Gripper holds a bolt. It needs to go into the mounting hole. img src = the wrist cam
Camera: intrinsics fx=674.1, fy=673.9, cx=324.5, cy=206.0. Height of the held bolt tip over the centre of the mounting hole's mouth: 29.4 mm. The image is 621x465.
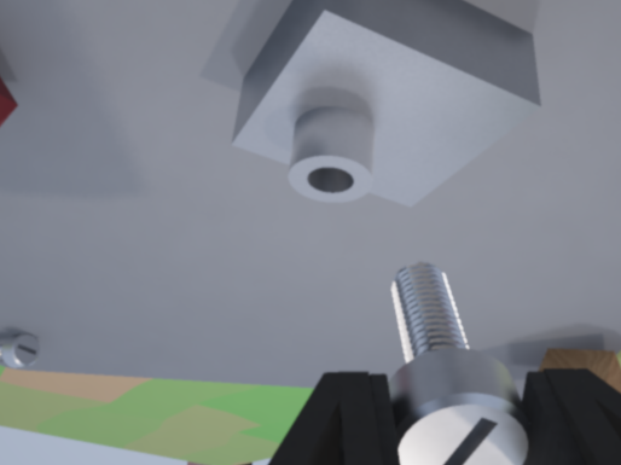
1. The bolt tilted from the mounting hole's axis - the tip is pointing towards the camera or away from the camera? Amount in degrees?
Away, 31°

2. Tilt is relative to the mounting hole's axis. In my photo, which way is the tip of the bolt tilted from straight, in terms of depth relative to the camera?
Away from the camera

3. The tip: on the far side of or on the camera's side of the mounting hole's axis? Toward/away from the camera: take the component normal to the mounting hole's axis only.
Camera's side

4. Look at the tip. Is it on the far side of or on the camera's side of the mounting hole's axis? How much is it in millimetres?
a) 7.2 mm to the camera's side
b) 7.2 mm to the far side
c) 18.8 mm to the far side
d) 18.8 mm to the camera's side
d

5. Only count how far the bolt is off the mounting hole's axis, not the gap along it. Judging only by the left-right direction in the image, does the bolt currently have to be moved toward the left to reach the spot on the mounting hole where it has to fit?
Yes

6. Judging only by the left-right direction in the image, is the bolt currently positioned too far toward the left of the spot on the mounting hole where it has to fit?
No

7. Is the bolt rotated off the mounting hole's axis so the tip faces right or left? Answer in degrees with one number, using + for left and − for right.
6

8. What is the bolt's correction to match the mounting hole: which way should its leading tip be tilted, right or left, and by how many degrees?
Right, 6 degrees
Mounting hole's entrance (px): [330, 180]
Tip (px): [418, 283]
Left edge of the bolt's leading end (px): [392, 283]
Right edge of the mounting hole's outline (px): [353, 181]
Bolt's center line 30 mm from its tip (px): [460, 443]
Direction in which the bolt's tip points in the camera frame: [-0.03, -0.47, 0.88]
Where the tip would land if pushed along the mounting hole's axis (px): [419, 122]
